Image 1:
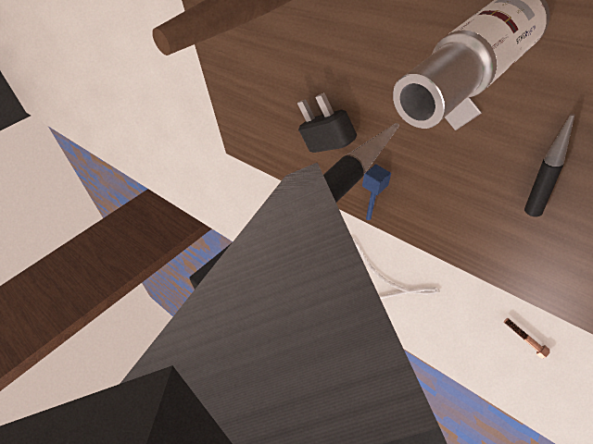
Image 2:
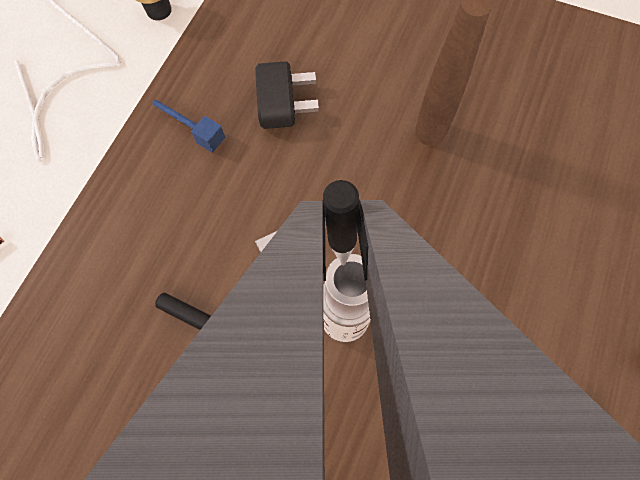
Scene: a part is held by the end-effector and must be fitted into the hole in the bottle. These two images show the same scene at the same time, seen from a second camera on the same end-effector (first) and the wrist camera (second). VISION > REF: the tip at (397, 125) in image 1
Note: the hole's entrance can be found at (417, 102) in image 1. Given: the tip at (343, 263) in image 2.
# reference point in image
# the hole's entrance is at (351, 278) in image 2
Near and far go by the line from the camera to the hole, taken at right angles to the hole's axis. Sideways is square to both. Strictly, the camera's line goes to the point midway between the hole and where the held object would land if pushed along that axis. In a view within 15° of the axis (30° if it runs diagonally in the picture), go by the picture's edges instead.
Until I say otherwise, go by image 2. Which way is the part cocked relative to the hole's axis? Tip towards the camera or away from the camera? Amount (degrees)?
Away, 1°

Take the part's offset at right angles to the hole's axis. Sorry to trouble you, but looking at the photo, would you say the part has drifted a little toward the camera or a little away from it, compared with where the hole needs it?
away

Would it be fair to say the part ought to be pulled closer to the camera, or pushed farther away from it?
pulled

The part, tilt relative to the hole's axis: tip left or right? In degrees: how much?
Right, 2°
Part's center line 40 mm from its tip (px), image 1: (332, 186)
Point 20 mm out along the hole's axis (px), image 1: (386, 127)
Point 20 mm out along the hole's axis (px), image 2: (354, 264)
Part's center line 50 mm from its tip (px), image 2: (341, 216)
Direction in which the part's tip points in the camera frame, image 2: [0.06, 0.32, 0.94]
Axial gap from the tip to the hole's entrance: 0.0101 m
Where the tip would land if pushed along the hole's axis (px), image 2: (342, 270)
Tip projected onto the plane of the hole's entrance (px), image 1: (411, 112)
